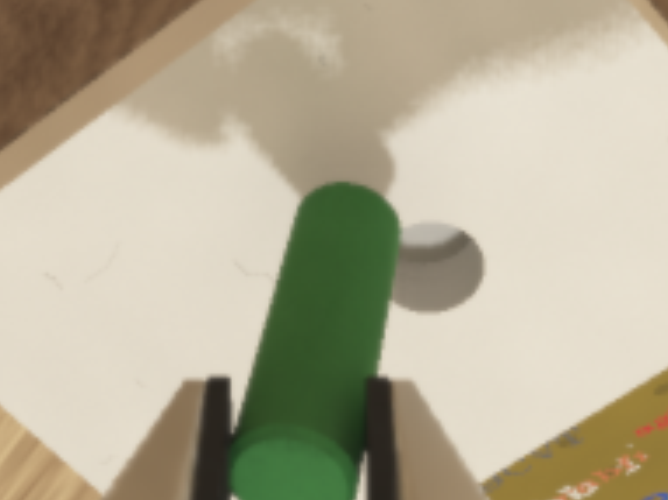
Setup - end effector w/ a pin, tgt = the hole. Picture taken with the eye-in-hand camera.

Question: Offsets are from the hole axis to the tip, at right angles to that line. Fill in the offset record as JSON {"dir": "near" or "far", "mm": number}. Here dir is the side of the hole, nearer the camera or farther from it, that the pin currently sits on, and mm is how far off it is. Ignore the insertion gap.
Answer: {"dir": "near", "mm": 11.7}
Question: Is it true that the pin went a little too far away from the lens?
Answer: No
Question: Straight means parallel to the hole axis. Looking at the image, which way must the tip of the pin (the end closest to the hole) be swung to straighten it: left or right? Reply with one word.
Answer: left
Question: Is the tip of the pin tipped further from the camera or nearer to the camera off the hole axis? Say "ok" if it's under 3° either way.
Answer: ok
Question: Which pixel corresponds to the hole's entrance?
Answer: [429, 268]
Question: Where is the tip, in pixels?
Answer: [348, 223]
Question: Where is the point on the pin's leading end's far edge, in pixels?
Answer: [351, 261]
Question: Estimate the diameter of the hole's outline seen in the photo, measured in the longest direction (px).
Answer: 111
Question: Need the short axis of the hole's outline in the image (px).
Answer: 90
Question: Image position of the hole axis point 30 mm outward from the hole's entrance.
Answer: [448, 458]
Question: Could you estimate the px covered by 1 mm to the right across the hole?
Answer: 8.4
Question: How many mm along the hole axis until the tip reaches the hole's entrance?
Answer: 6.5 mm
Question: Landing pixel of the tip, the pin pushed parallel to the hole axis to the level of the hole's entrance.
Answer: [348, 189]
